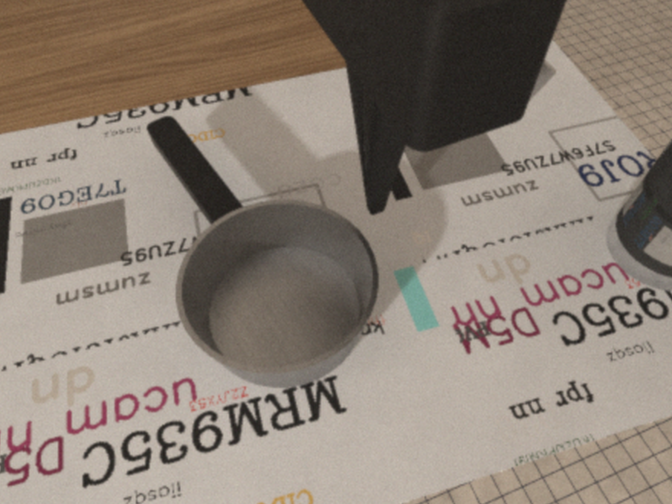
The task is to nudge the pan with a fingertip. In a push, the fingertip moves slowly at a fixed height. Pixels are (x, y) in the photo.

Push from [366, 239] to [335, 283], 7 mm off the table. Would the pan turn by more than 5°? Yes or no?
Yes
